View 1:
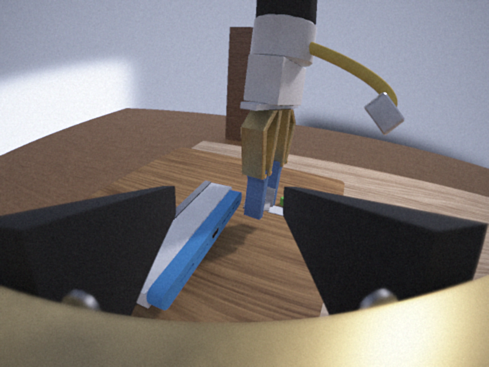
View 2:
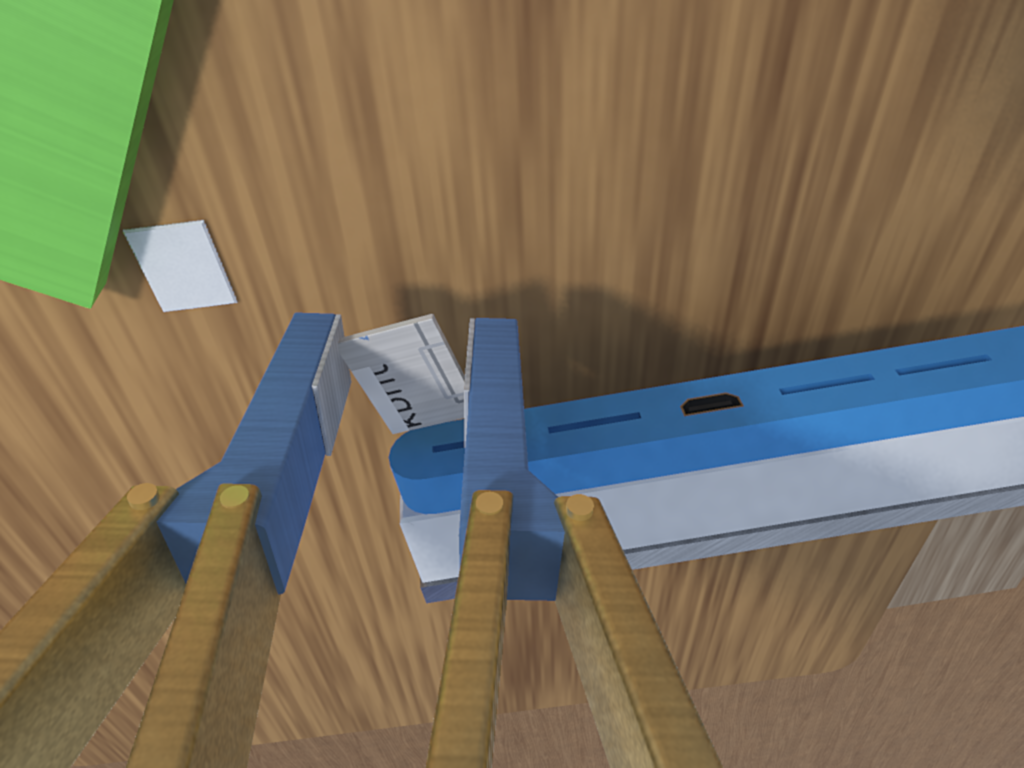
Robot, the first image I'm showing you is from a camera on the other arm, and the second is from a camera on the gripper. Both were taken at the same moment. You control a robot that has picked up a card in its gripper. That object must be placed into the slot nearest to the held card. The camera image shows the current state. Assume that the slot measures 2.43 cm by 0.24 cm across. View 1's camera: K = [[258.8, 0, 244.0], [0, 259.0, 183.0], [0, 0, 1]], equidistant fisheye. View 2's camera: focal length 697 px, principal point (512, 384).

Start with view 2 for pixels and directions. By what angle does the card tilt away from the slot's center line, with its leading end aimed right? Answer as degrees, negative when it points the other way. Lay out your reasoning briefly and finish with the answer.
Leading end at (436, 421)
30 mm back along its center line: (386, 335)
If it were straight, that would be at (410, 328)
The difference has a component of 24.8 px left
At about 4.46 px/mm, that's 24.8 / 4.46 = 5.6 mm
Its rear end leans asin(5.6 / 30) = 11° that way, so its leading end points right
Final answer: +11
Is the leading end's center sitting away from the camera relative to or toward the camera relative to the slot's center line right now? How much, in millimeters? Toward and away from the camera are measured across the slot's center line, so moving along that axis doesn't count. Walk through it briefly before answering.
View 2: leading end at (436, 421), slot at (478, 441)
View 1: leading end at (244, 203), slot at (235, 205)
Let g be the gap along the axis, d the offset away from view 2's camera, and s the offset to the right in view 2
s ≈ -9.1 mm
In view 2 it looks 7.5 mm out along the axis: 0.7 g + 0.72 d + 0.03 s = 7.5
In view 1 it looks 10.3 mm out along the axis: 0.96 g + 0.18 d - 0.21 s = 10.3
Solving: g = 8.2 mm, d = 2.8 mm
Final answer: away, 2.8 mm
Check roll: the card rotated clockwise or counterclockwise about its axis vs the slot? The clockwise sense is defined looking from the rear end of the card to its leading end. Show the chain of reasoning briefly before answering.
Across its leading end, its midline runs from (393, 431) to (481, 411)
Matched to the slot, that would run from (393, 435) to (481, 407)
So it's rolled about 6° clockwise
Final answer: clockwise
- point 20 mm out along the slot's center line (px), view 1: (251, 208)
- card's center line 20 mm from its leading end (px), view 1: (260, 205)
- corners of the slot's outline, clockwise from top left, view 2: (432, 446), (524, 431), (525, 437), (432, 452)
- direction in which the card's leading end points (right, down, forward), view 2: [0.31, 0.68, 0.66]
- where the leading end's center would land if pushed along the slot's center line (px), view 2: (442, 443)
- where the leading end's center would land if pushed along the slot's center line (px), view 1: (238, 202)
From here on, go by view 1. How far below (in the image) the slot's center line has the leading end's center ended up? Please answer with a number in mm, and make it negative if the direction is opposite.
-3.8
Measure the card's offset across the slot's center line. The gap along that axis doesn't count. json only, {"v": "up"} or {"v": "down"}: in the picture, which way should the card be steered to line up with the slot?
{"v": "down"}
